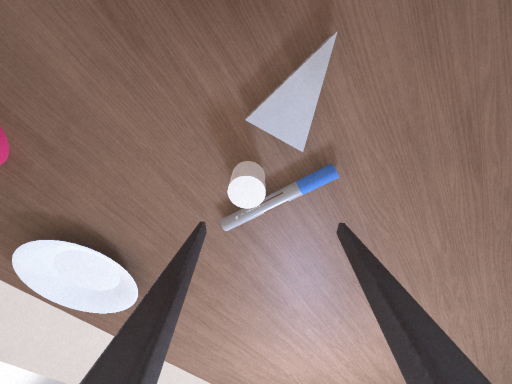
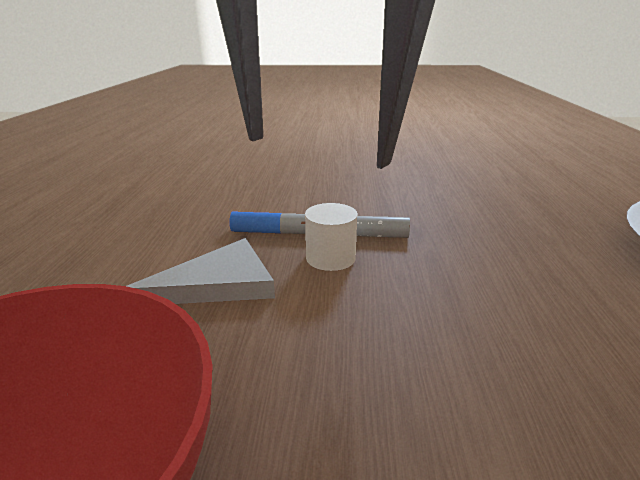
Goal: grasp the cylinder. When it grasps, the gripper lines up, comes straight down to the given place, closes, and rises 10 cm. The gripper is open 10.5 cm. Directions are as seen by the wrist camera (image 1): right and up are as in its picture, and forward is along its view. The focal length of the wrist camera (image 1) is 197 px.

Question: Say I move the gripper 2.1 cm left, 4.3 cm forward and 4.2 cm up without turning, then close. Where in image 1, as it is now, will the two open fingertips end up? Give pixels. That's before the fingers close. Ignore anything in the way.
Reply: [196, 178] and [299, 178]

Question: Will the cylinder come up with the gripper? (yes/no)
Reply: yes

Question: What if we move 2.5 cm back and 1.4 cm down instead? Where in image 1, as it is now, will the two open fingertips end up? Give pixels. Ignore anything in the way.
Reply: [196, 253] and [353, 254]

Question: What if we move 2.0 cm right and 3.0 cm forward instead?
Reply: [235, 221] and [345, 222]

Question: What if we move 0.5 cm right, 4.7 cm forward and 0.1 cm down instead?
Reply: [221, 219] and [323, 220]

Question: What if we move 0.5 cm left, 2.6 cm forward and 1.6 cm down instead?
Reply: [207, 239] and [320, 240]
